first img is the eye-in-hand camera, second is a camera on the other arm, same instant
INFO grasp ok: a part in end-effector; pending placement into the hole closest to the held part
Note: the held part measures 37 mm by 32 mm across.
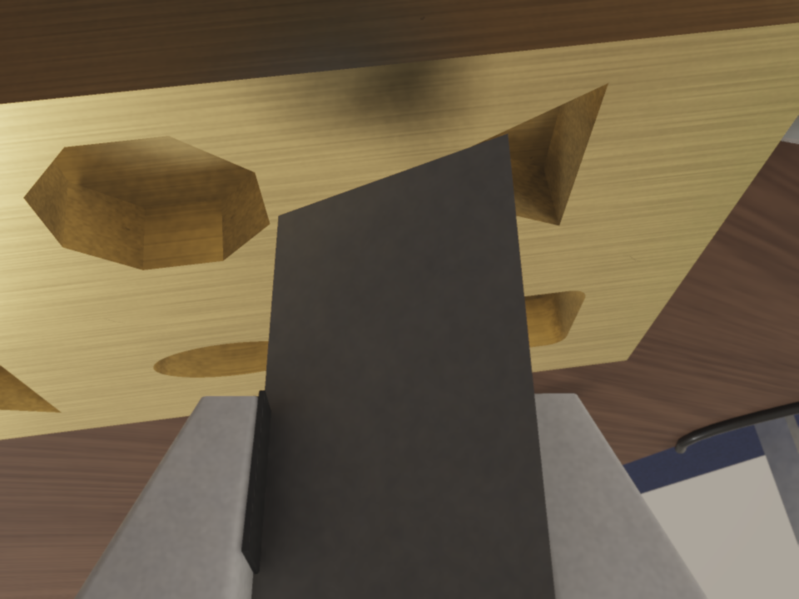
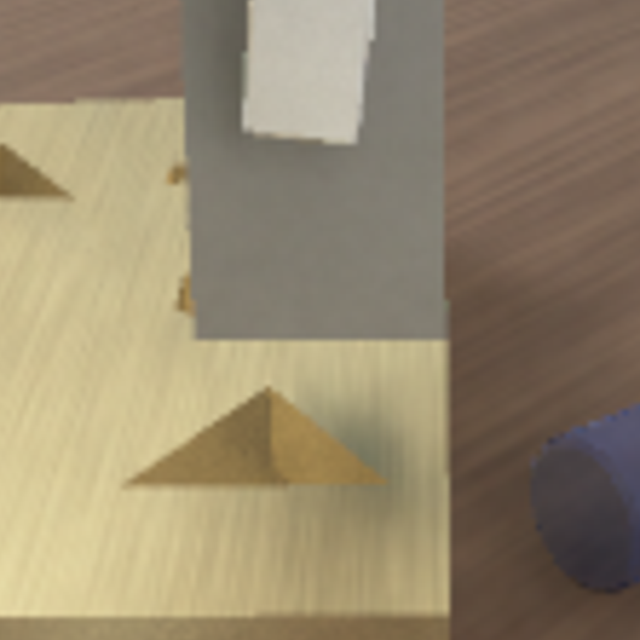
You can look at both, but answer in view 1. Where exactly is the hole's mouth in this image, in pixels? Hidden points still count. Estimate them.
(516, 171)

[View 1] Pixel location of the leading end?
(420, 215)

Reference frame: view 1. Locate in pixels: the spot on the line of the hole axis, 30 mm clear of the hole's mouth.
(556, 329)

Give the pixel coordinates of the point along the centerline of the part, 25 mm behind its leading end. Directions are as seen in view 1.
(424, 368)

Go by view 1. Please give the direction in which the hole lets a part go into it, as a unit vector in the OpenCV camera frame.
[-0.13, -0.88, 0.45]

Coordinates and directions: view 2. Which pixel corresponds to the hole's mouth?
(258, 450)

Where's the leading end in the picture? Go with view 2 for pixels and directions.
(323, 319)

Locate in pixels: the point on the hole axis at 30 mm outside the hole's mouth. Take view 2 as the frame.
(248, 259)

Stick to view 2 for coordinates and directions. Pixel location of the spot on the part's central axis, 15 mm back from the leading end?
(321, 222)

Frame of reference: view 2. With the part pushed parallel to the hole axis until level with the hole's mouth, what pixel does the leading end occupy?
(326, 394)

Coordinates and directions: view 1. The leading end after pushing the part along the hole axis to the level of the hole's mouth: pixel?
(408, 148)

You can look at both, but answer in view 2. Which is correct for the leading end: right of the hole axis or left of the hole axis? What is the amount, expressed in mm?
10.6 mm right

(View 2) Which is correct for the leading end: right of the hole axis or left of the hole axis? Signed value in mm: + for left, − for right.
-10.6

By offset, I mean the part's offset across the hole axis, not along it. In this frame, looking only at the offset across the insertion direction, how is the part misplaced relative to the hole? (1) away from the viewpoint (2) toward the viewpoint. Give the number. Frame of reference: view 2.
1

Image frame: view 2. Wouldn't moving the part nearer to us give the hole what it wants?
Yes

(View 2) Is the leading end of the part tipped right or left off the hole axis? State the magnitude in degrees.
1° left

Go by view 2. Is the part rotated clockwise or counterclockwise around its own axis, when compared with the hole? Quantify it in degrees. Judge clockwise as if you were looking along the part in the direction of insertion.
1° clockwise

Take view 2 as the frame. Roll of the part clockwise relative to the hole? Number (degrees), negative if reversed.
1

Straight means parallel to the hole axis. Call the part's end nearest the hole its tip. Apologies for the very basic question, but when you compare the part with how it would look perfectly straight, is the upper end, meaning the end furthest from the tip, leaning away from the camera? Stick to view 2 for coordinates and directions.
Yes

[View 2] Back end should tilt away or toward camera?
toward
